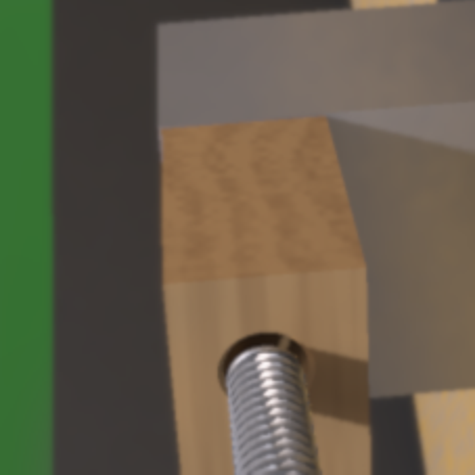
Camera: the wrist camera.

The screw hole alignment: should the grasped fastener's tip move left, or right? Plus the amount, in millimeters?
0.2 mm right
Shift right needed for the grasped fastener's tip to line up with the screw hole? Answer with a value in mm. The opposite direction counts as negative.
0.2
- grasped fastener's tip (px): (265, 375)
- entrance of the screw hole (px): (266, 371)
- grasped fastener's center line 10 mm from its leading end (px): (272, 433)
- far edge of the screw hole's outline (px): (270, 405)
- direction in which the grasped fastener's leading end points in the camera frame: [-0.05, -0.38, 0.92]
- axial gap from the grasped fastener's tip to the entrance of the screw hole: 1.1 mm
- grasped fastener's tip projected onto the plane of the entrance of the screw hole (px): (264, 369)
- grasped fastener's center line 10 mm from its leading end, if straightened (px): (272, 433)
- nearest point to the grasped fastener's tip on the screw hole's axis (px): (267, 377)
